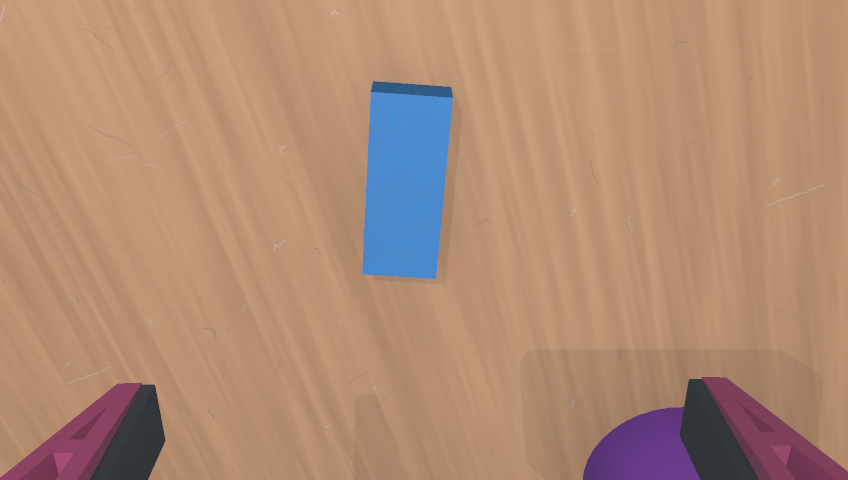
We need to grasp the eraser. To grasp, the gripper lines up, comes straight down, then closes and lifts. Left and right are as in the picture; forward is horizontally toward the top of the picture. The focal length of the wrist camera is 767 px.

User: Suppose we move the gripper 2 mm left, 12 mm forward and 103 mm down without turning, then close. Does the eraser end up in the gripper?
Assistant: Yes.

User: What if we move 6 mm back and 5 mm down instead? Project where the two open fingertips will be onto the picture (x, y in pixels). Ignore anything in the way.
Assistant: (176, 420) and (667, 415)
